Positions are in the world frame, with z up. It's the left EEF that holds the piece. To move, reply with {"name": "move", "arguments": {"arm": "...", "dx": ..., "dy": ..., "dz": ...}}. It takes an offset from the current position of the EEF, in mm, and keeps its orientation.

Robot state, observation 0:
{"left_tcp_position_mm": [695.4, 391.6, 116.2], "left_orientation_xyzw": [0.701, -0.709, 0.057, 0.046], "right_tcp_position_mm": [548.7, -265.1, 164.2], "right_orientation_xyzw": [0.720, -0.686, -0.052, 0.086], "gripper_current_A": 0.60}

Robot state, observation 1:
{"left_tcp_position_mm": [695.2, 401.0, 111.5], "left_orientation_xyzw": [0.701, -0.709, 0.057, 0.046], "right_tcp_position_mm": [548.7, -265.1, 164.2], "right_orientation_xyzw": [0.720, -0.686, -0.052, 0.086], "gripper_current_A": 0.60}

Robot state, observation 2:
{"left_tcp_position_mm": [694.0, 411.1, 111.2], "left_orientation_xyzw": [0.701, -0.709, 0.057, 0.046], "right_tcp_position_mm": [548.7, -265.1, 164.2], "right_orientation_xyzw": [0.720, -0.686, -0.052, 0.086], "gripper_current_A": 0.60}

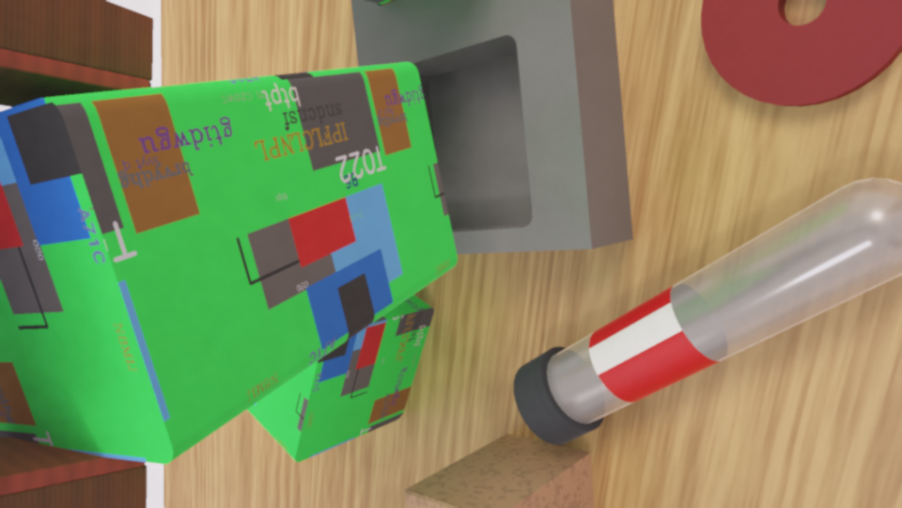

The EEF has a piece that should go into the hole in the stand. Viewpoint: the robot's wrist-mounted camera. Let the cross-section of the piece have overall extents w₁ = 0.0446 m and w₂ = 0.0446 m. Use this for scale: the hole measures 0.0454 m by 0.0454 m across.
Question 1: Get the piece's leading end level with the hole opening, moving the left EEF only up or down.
{"name": "move", "arguments": {"arm": "left", "dx": 0.0, "dy": 0.0, "dz": -31.3}}

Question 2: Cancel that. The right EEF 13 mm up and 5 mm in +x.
{"name": "move", "arguments": {"arm": "right", "dx": 5.0, "dy": 0.0, "dz": 13.0}}
